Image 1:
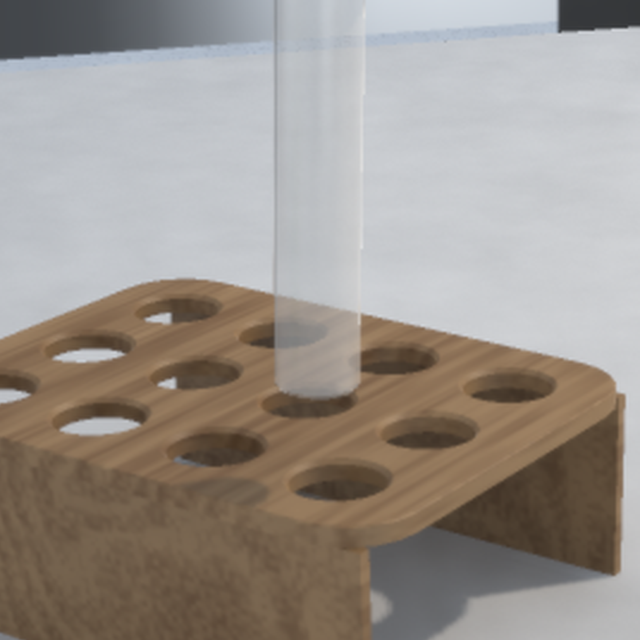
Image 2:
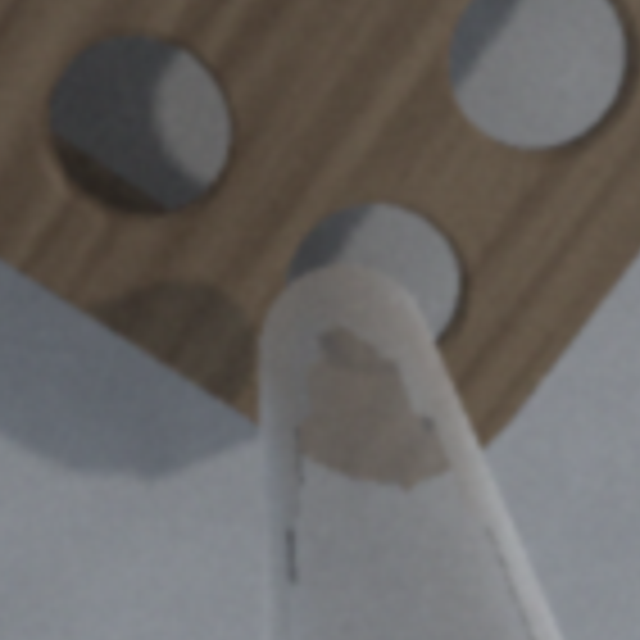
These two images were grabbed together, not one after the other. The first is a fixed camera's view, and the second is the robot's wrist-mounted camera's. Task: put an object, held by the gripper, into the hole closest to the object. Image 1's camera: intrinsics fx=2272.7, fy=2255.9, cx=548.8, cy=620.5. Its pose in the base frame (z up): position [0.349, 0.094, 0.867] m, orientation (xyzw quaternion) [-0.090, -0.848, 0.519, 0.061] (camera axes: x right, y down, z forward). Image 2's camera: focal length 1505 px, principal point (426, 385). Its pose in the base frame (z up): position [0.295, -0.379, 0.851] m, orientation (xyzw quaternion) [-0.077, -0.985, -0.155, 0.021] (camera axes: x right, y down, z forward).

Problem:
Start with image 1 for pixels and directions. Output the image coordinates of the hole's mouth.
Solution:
(338, 479)
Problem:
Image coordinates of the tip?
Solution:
(316, 386)
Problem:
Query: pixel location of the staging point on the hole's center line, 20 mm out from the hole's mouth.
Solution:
(335, 388)
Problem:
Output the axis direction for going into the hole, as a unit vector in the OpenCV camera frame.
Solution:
[-0.01, 0.89, 0.45]
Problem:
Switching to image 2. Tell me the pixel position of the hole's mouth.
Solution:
(373, 293)
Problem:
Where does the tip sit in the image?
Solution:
(344, 343)
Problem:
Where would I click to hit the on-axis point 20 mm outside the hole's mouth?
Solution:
(379, 340)
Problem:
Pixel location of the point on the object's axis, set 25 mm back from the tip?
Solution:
(359, 417)
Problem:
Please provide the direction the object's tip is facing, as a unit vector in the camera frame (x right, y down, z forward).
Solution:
[-0.11, -0.28, 0.95]
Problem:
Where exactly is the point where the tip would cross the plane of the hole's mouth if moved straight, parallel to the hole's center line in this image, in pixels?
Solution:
(342, 294)
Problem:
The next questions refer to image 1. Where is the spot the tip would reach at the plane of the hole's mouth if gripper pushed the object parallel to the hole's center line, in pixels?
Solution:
(320, 479)
